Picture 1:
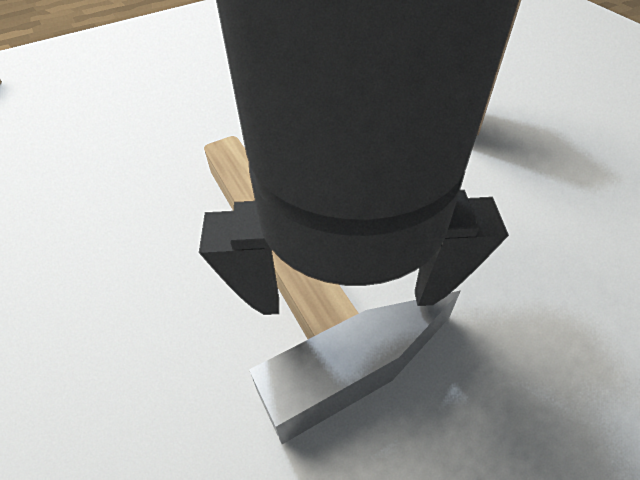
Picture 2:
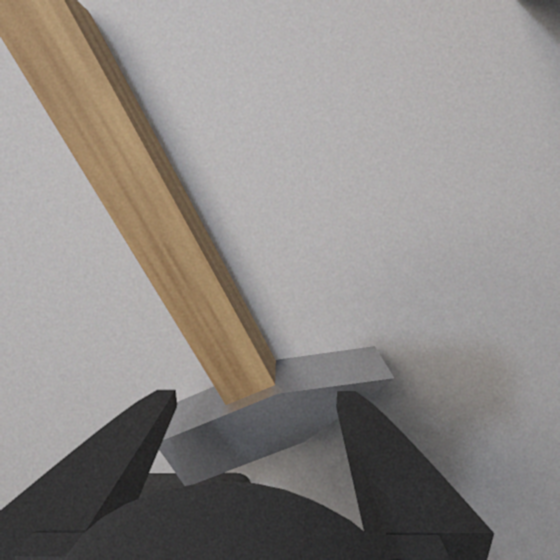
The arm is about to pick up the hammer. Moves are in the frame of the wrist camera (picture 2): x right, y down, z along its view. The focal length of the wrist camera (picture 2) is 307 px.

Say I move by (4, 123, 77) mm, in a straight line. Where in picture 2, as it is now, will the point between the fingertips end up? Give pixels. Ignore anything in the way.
(270, 531)

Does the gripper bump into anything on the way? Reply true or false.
true
